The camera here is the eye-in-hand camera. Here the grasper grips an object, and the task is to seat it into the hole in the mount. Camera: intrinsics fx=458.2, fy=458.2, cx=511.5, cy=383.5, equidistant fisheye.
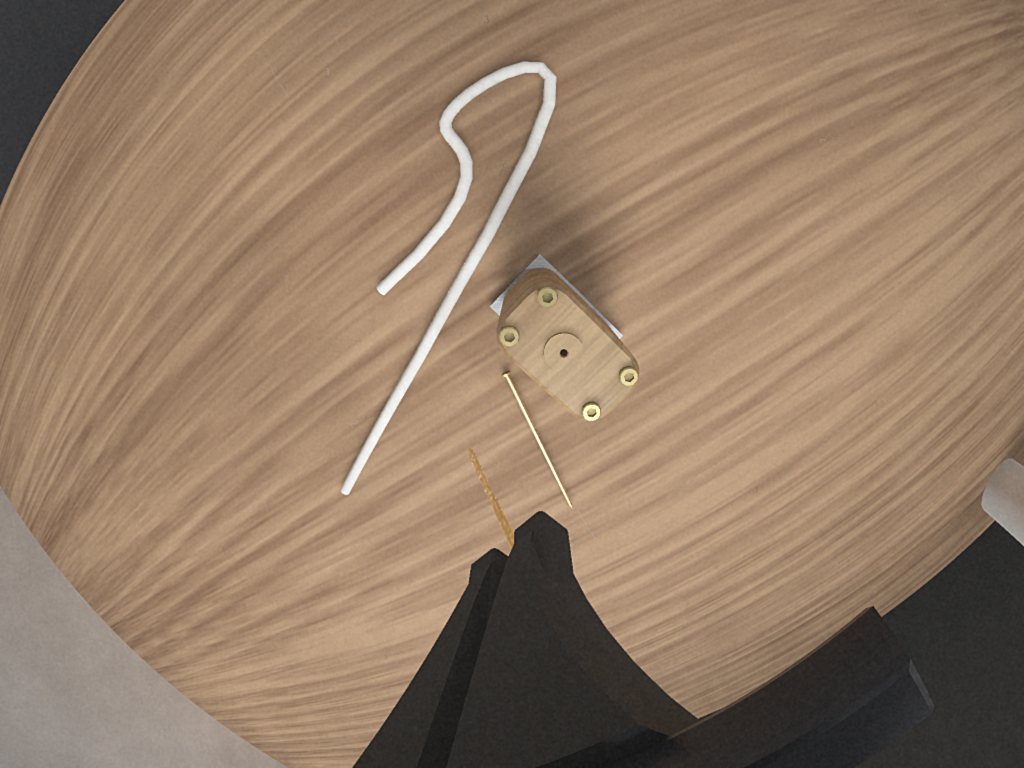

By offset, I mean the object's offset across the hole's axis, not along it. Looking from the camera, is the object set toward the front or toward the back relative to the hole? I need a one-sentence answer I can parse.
It is set toward the back.
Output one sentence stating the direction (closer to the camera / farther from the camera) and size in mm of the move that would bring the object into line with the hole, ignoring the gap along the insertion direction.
Move it 32.4 mm closer to the camera.
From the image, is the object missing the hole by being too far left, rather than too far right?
Yes
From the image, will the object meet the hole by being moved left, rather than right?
No
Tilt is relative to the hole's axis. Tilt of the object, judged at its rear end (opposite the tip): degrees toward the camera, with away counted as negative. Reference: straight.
7°
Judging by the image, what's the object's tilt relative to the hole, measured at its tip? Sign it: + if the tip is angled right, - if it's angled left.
-15°
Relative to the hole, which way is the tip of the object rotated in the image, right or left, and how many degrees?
Left, 15 degrees
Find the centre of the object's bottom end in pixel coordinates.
(469, 448)
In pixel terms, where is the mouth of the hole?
(563, 353)
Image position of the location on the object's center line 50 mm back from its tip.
(505, 525)
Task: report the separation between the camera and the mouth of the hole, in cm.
13.7 cm
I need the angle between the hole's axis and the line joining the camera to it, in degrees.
17°
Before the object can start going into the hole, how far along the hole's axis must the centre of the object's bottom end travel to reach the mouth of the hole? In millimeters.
1.4 mm
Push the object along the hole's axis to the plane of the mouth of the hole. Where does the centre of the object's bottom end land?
(469, 446)
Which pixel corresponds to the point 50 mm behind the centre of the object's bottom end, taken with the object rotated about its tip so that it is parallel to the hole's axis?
(446, 549)
